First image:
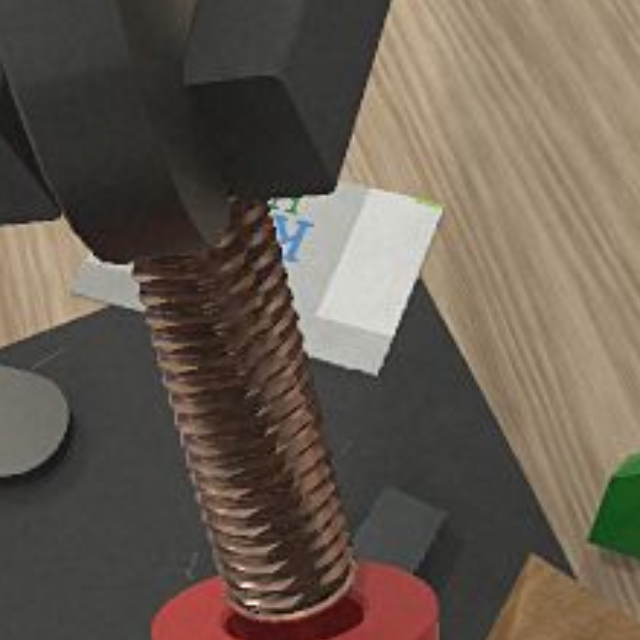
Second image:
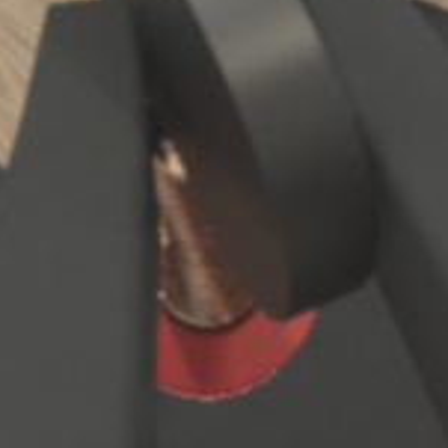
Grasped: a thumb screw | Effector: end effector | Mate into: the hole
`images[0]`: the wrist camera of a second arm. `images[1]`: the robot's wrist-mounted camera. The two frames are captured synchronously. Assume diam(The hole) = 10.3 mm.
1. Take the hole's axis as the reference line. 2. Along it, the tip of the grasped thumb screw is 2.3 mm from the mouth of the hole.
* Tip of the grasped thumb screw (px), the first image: (291, 583)
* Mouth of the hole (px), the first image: (294, 613)
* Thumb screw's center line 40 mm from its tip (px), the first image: (151, 62)
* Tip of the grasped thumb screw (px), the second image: (209, 280)
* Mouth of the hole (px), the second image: (209, 281)
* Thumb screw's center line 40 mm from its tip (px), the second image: (201, 71)
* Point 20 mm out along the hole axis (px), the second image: (209, 255)
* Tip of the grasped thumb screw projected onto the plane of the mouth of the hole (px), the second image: (209, 282)
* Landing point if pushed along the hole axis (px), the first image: (294, 612)
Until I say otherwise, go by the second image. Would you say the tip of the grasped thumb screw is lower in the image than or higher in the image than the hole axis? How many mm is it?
Lower, 0.1 mm
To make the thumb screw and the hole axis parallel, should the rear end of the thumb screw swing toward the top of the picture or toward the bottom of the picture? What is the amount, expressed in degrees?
Down, 15 deg
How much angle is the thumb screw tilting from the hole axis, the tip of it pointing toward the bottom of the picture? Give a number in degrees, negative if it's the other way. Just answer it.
15
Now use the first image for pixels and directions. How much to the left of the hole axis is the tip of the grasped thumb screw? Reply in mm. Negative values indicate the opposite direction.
0.0
